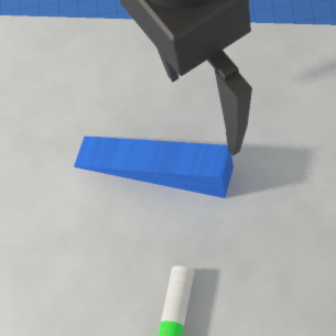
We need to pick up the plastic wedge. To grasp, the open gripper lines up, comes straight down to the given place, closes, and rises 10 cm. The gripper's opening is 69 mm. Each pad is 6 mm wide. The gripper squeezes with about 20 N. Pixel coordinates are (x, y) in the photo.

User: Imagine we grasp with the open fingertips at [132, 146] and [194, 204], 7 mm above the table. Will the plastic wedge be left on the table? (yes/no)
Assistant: yes
